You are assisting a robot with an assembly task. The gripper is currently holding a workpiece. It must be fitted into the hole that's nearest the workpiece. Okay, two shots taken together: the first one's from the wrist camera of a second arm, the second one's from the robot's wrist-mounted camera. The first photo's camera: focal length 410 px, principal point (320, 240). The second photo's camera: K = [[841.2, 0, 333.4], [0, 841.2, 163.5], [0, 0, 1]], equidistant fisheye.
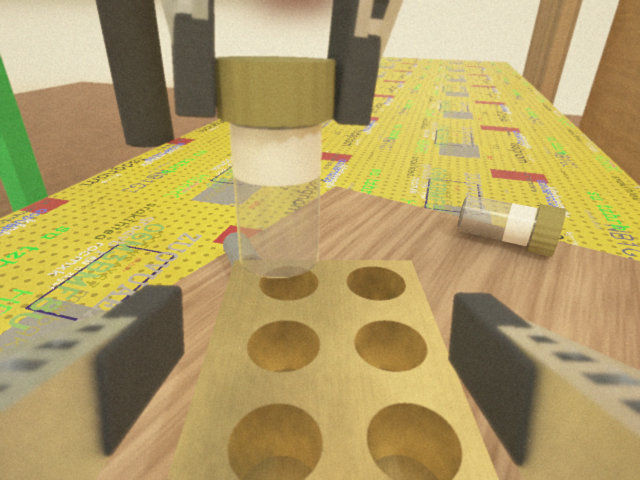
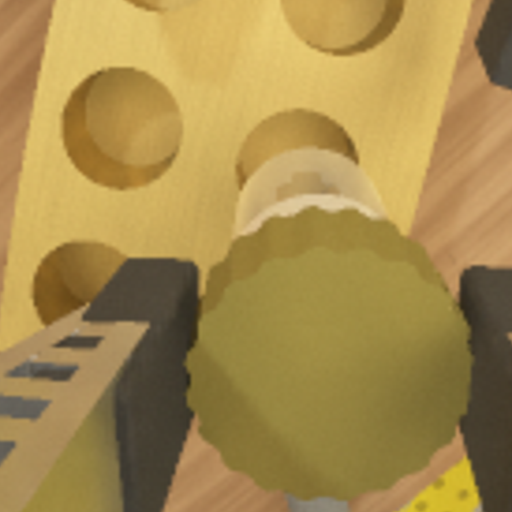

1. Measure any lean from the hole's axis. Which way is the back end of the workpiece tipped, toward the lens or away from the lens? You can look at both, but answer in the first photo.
Away from the lens
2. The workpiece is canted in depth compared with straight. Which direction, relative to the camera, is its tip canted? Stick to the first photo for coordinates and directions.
Toward the camera
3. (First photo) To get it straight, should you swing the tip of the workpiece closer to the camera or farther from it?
farther
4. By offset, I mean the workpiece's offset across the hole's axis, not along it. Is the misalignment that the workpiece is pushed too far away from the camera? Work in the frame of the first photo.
Yes
